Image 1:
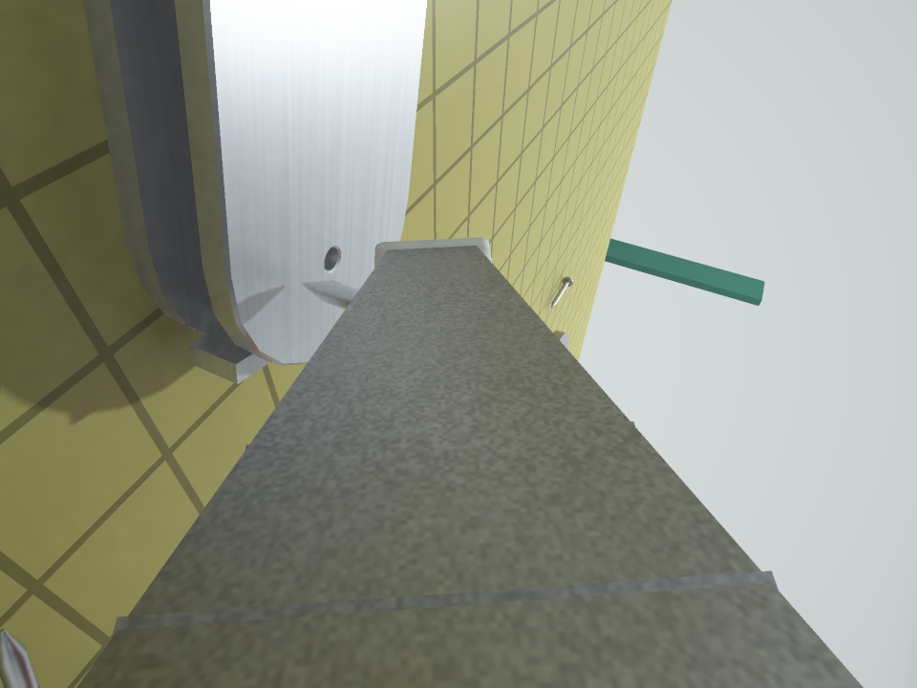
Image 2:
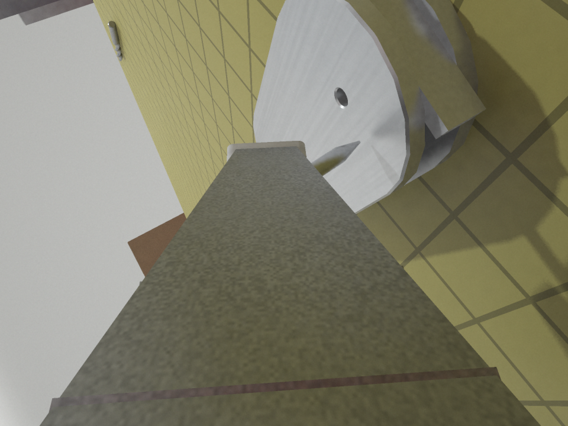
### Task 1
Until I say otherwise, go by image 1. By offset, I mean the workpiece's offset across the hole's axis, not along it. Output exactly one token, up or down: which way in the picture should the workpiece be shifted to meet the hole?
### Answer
up

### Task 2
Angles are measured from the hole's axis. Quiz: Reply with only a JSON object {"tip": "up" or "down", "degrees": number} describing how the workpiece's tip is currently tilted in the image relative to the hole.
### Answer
{"tip": "down", "degrees": 2}

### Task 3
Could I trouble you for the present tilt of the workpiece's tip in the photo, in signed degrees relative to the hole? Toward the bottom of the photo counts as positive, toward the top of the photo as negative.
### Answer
+2°

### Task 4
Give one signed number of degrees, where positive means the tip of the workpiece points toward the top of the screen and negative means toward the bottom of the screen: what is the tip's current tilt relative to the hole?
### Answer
-2

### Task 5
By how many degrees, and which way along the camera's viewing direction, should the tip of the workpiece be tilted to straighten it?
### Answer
5° toward the camera

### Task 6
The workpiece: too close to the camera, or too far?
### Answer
Too close

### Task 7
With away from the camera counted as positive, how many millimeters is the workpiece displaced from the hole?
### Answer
-7 mm

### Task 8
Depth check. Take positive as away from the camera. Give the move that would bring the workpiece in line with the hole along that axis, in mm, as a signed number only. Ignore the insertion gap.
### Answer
+7
